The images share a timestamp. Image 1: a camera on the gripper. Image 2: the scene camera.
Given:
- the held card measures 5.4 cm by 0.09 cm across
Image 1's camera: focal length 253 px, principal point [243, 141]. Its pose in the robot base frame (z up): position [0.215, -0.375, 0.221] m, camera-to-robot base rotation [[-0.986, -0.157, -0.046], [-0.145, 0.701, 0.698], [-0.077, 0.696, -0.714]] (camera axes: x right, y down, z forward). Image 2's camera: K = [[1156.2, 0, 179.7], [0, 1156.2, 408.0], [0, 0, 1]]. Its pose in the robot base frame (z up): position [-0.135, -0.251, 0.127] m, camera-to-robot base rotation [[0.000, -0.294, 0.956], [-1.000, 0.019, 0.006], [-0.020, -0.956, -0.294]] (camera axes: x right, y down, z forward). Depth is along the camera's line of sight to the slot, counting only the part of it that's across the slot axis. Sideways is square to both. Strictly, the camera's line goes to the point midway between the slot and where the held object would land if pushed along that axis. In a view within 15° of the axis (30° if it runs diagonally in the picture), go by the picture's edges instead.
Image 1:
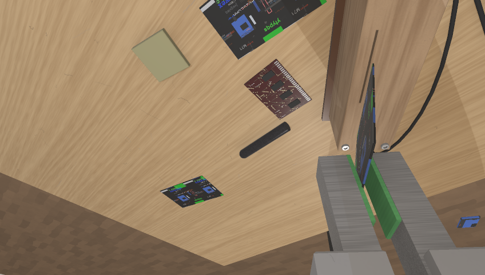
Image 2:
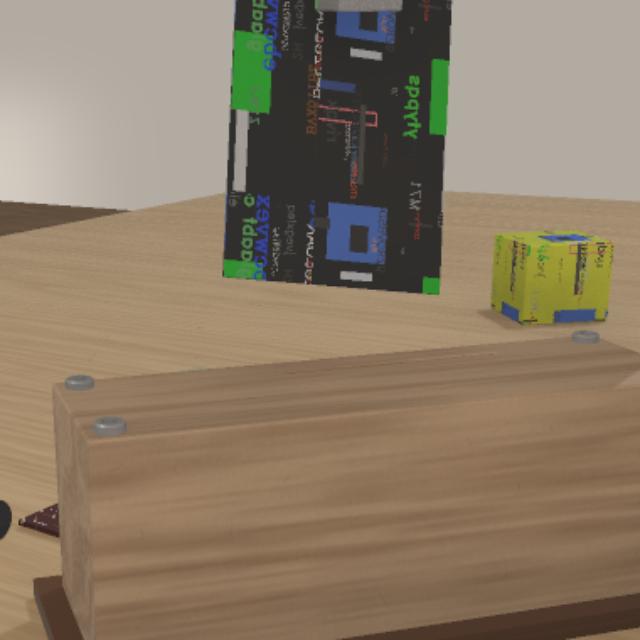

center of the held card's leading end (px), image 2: [333, 286]
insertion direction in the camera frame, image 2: [0.02, 0.96, 0.29]
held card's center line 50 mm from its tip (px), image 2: [343, 72]
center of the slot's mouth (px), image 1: [367, 70]
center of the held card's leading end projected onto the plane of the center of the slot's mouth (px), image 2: [332, 363]
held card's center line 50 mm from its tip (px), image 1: [363, 145]
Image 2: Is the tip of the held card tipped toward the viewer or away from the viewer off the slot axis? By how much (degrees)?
toward, 19°
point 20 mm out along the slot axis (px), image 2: [394, 279]
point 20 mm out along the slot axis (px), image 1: [376, 86]
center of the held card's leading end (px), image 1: [364, 102]
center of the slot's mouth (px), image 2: [391, 362]
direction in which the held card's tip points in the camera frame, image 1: [0.37, -0.56, 0.74]
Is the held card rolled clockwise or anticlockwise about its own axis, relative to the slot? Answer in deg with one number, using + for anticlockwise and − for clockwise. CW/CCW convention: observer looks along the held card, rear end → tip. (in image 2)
0
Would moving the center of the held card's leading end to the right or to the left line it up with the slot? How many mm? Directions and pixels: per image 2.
right, 14.0 mm
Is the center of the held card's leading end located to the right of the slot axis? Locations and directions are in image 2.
no
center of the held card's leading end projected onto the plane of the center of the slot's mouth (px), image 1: [358, 87]
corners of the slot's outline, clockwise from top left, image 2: [286, 371], [490, 352], [492, 354], [288, 372]
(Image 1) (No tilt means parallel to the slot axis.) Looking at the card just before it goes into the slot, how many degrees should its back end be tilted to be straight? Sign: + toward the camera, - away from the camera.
-16°
